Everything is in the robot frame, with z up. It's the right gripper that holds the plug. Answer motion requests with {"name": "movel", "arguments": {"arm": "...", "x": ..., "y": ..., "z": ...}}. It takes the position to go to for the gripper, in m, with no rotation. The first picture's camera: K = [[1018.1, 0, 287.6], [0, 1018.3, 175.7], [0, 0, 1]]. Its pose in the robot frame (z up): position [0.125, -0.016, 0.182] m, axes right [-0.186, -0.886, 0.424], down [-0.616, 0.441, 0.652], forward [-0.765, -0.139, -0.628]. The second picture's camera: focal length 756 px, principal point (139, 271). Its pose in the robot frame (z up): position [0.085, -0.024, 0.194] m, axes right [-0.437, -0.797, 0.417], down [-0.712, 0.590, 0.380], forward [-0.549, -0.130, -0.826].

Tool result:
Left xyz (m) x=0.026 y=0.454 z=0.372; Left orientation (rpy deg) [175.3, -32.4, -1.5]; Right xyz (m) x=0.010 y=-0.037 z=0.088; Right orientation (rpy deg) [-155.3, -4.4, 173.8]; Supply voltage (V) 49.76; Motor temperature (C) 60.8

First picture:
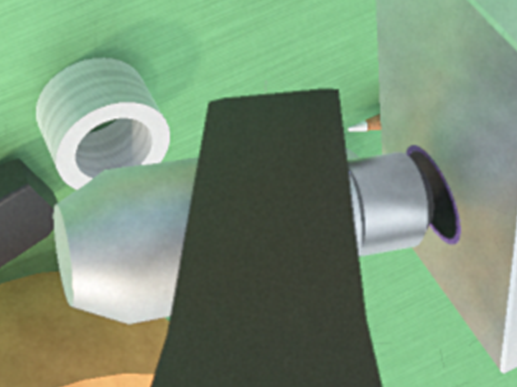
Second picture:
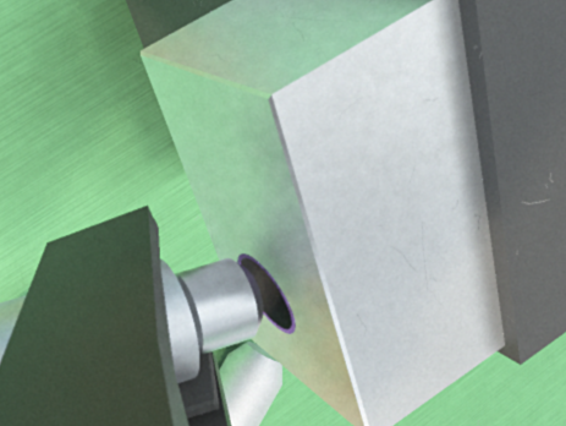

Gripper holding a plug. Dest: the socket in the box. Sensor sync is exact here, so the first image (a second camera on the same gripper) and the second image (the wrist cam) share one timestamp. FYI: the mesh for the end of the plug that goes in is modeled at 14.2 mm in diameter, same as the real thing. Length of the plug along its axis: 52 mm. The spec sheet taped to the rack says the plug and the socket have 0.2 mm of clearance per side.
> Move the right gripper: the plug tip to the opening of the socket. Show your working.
Now at x=0.010 y=-0.037 z=0.088
Move by x=-0.003 y=-0.003 z=-0.001
x: 0.010 - 0.003 = 0.007
y: -0.037 - 0.003 = -0.040
z: 0.088 - 0.001 = 0.087
Final answer: {"name": "movel", "arguments": {"arm": "right", "x": 0.007, "y": -0.040, "z": 0.087}}

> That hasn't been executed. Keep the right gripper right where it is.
{"name": "movel", "arguments": {"arm": "right", "x": 0.010, "y": -0.037, "z": 0.088}}
